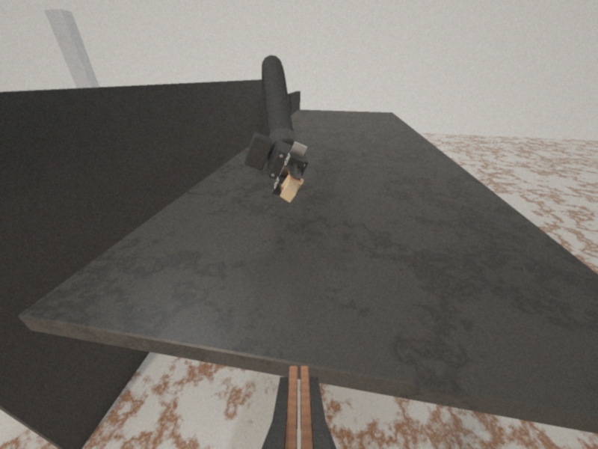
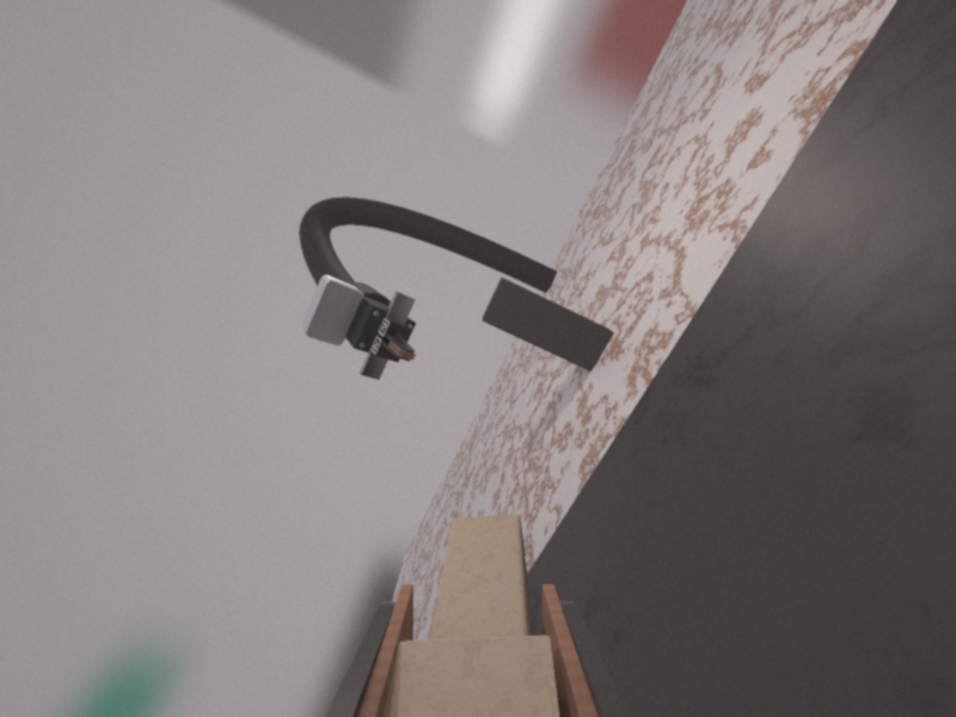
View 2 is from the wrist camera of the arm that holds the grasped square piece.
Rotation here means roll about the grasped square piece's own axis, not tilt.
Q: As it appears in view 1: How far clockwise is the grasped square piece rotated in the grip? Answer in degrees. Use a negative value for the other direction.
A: +7
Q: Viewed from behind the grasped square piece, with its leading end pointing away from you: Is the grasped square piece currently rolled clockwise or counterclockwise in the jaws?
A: counterclockwise
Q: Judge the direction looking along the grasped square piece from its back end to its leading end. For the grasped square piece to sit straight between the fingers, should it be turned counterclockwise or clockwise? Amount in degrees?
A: 7° clockwise
